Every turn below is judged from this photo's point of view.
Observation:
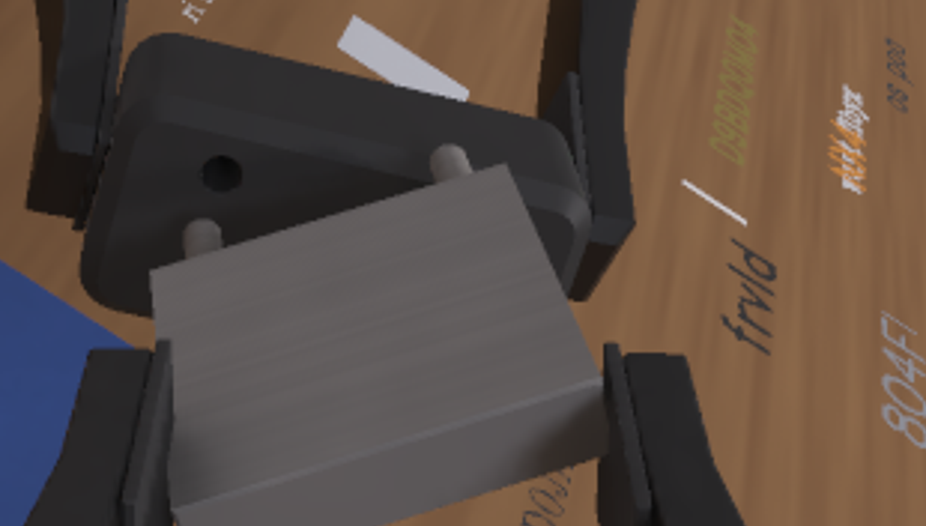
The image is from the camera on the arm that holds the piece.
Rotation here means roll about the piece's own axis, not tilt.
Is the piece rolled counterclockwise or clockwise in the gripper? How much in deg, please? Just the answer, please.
14.4° counterclockwise
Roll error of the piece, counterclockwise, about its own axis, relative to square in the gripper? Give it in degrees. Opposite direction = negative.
14.4
